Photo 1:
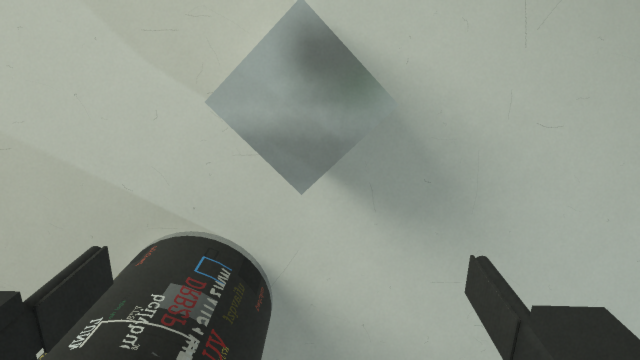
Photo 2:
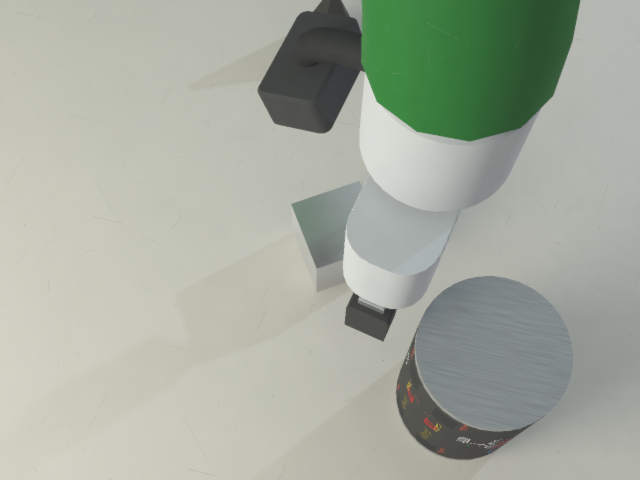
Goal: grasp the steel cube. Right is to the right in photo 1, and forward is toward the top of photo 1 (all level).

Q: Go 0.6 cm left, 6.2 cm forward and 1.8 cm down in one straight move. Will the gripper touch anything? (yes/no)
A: no
